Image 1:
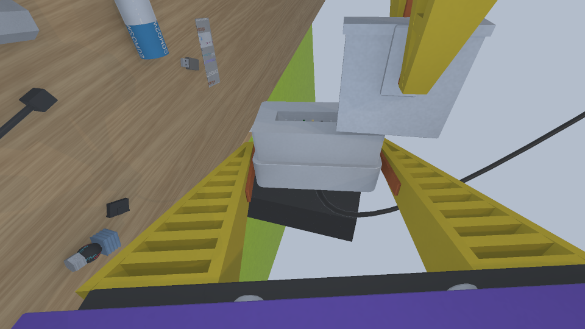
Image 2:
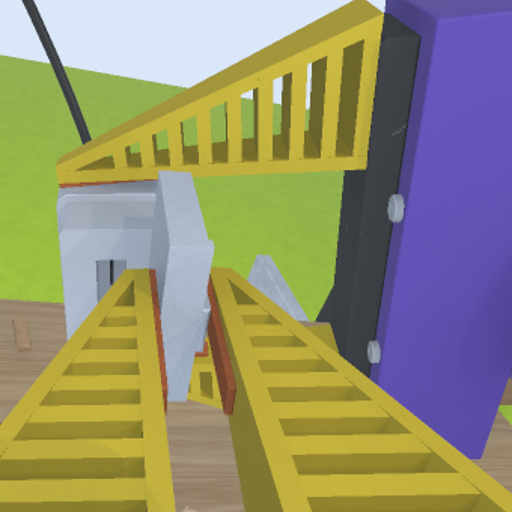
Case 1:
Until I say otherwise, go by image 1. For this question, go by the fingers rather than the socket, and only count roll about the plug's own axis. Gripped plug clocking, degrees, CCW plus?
-4°
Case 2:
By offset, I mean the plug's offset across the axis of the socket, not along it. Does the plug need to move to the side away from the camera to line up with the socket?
Yes
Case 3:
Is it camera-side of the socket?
Yes.
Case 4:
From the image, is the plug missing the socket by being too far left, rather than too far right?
No
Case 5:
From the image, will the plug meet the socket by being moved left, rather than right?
Yes
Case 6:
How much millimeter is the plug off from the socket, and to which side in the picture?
20.4 mm to the right
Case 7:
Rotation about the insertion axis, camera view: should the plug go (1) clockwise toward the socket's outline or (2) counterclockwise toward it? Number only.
2
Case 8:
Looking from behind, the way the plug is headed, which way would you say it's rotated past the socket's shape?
Clockwise.
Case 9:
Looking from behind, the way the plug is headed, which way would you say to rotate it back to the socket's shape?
Counterclockwise.
